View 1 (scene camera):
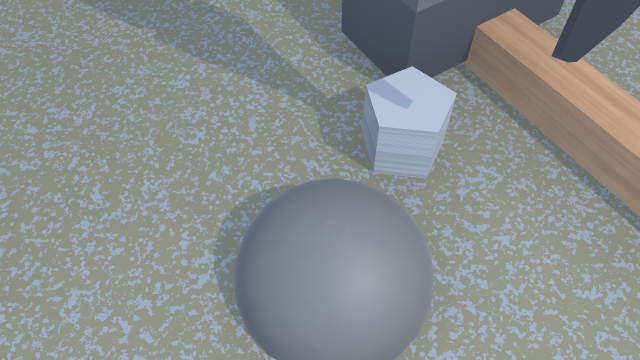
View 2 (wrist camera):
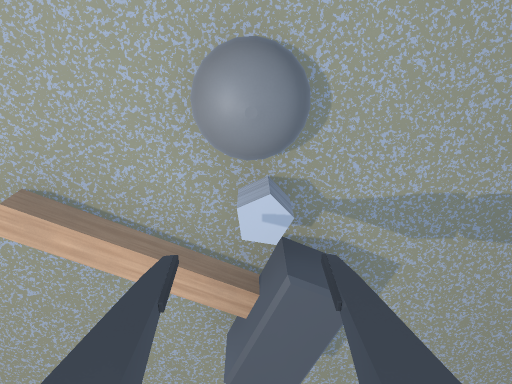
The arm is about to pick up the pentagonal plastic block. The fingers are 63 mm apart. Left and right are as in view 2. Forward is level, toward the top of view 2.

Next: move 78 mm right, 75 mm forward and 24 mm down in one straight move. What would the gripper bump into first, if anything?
Nothing

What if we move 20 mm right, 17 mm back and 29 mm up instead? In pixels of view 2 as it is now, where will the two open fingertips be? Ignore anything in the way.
[220, 338] and [382, 336]

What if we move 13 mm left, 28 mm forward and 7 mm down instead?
[146, 195] and [293, 194]

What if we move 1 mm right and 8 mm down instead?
[184, 248] and [319, 247]

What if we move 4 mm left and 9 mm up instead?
[166, 271] and [316, 269]

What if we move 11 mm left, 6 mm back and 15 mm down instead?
[163, 250] and [292, 249]

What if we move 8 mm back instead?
[180, 274] and [319, 273]

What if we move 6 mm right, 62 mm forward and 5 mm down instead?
[182, 114] and [345, 114]

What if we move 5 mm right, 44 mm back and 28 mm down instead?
[203, 294] and [314, 293]
